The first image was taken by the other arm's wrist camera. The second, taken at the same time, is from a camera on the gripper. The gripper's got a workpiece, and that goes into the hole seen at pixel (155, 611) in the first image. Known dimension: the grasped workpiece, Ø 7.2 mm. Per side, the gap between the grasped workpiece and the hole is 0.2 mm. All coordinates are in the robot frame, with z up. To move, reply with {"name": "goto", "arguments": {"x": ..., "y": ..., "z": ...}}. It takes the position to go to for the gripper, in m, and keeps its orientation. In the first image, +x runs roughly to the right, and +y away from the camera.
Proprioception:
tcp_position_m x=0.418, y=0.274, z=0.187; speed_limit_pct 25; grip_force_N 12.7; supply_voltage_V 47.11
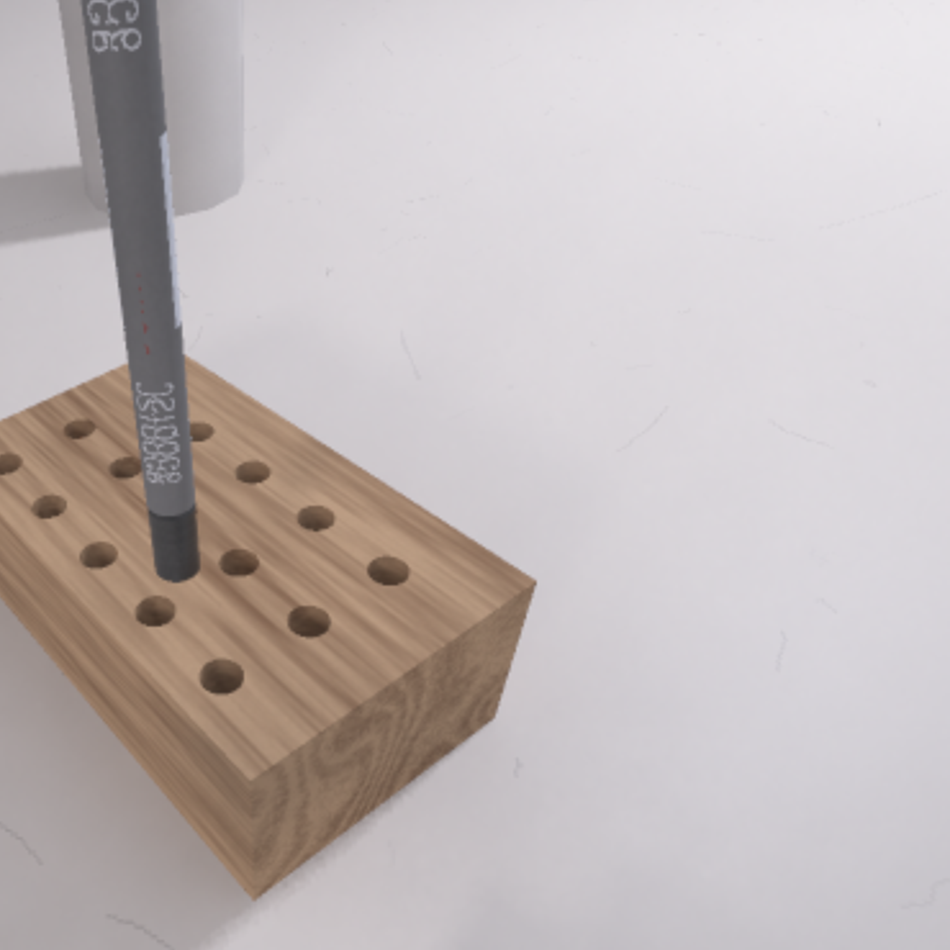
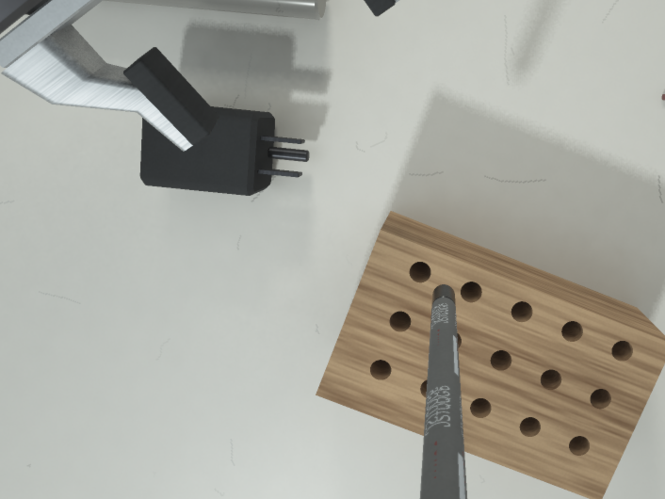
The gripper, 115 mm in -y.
{"name": "goto", "arguments": {"x": 0.418, "y": 0.159, "z": 0.187}}

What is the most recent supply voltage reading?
47.11 V

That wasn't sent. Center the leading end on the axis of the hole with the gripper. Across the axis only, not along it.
{"name": "goto", "arguments": {"x": 0.412, "y": 0.283, "z": 0.187}}
